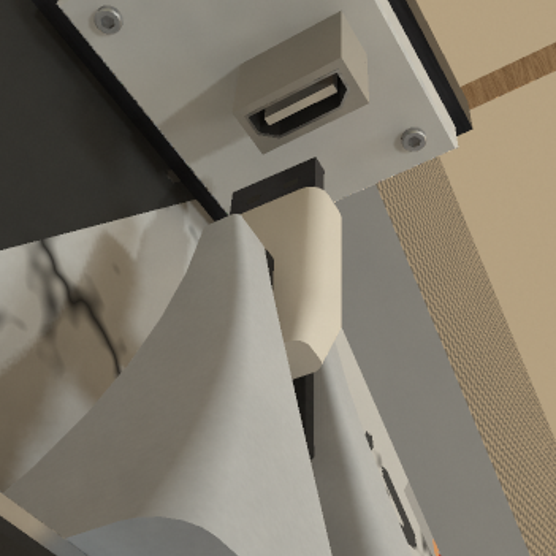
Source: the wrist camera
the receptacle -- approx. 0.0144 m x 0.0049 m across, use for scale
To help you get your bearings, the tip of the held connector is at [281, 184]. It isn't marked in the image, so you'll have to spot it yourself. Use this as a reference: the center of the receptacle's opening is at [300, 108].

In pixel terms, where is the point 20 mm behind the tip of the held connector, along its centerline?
[274, 276]
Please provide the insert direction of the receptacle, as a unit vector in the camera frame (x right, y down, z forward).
[0.03, -0.71, 0.71]
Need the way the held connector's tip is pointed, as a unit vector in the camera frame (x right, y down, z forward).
[0.03, -0.71, 0.71]
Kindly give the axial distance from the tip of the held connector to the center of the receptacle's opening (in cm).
0.2 cm
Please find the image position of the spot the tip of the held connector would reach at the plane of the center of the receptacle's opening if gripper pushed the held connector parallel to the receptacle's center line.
[281, 176]
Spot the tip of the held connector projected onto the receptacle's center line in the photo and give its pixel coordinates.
[299, 116]
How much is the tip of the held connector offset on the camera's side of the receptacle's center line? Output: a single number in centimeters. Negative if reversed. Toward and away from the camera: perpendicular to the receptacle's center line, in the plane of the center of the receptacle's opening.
-1.2
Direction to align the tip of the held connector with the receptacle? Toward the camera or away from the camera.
Toward
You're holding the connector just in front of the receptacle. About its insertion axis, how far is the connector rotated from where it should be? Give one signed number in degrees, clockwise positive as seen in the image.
+2°
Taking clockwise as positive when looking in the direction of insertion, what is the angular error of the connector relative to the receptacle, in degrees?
2°
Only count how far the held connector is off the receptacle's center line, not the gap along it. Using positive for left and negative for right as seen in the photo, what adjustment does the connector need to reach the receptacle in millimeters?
-2 mm
